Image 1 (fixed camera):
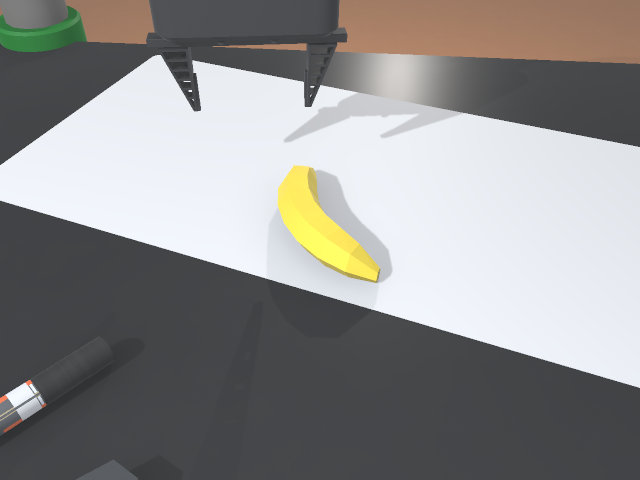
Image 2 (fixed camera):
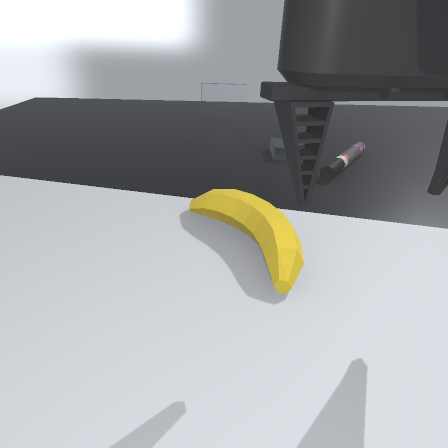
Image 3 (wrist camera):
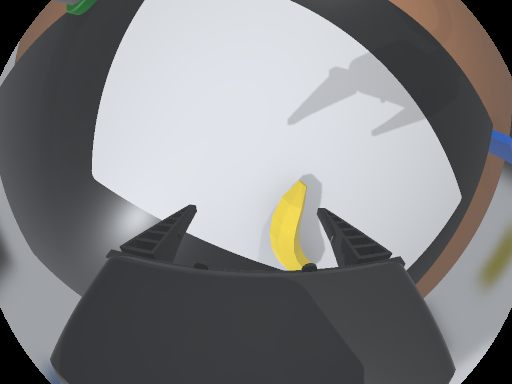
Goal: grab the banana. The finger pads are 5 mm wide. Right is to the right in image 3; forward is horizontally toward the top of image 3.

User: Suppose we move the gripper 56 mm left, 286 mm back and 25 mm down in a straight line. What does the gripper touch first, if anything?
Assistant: Nothing
